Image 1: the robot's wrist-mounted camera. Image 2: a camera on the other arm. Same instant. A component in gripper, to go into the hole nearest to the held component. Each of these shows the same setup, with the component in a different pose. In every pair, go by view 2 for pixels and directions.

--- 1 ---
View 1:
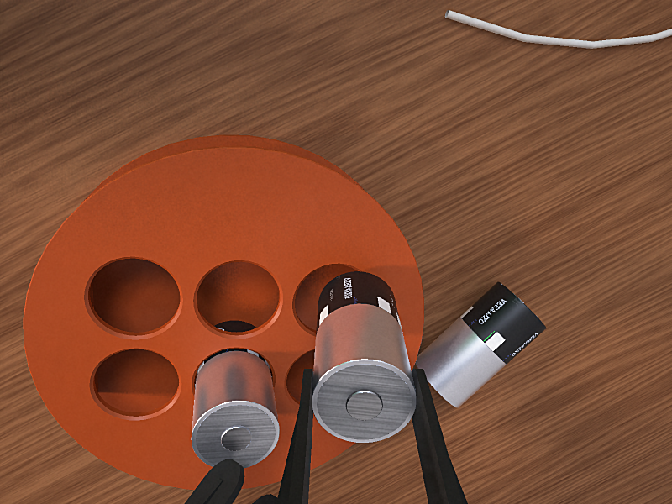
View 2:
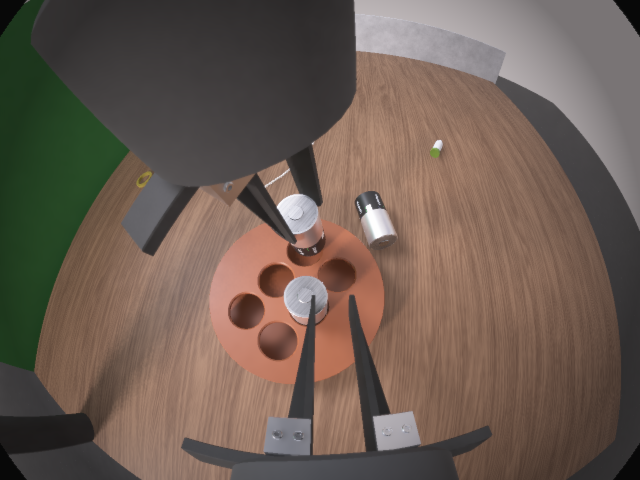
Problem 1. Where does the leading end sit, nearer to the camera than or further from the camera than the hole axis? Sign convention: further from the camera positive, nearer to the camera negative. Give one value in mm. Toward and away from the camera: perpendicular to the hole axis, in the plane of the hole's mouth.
7
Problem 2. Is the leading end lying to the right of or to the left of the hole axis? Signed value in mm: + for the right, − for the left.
5
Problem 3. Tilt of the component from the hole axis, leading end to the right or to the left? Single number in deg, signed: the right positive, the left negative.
7
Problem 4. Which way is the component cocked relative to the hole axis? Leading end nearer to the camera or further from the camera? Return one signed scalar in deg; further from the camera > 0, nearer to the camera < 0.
10
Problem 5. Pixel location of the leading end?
(308, 240)

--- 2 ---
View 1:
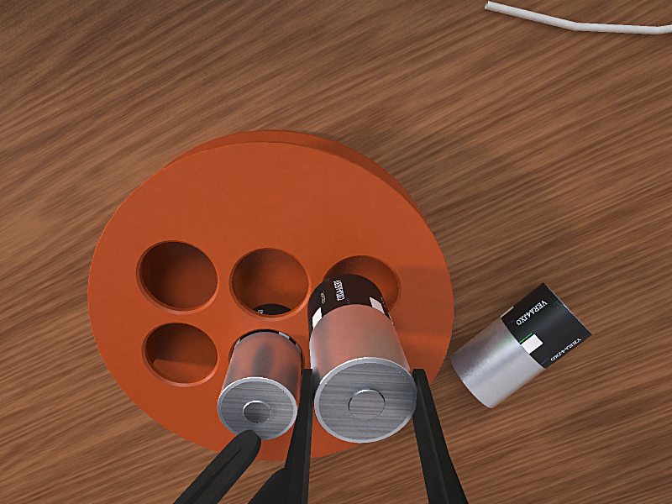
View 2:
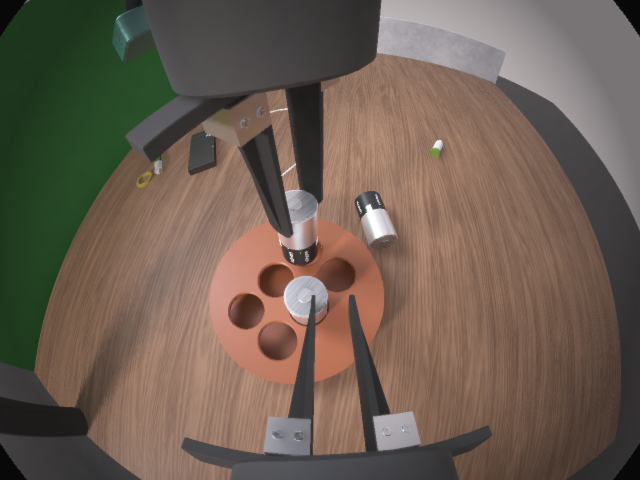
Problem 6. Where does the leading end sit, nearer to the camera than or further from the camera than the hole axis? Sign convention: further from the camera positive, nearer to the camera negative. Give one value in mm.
-6
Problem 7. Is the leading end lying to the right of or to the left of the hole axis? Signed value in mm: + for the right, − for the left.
-4
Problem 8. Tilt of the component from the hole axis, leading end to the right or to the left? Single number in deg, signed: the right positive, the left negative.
-2
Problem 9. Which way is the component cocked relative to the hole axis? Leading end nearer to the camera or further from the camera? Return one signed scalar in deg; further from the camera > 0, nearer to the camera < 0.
-3
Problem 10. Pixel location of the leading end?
(300, 250)

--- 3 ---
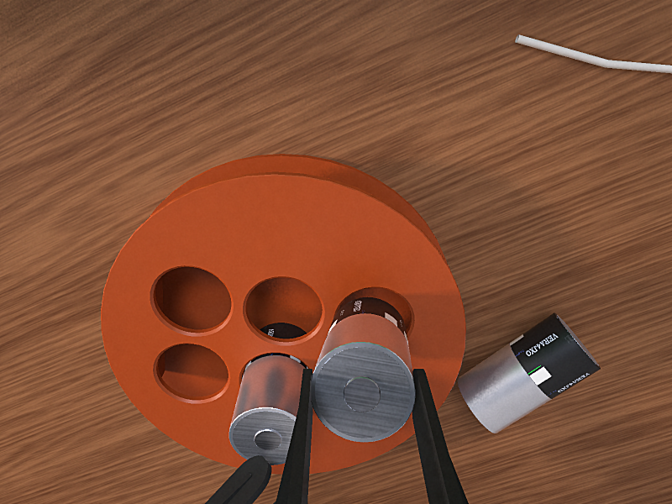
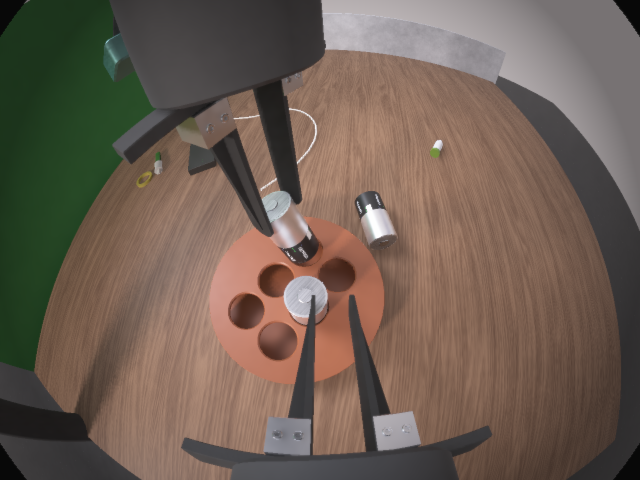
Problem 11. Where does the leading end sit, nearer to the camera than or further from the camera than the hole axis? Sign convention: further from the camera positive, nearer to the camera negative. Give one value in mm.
-3
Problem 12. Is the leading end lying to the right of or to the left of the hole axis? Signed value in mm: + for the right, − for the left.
-2
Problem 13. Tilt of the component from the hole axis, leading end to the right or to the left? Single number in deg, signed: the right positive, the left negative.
17
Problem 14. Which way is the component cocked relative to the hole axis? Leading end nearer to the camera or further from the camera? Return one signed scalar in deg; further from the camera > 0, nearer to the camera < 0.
-9
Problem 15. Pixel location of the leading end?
(302, 248)
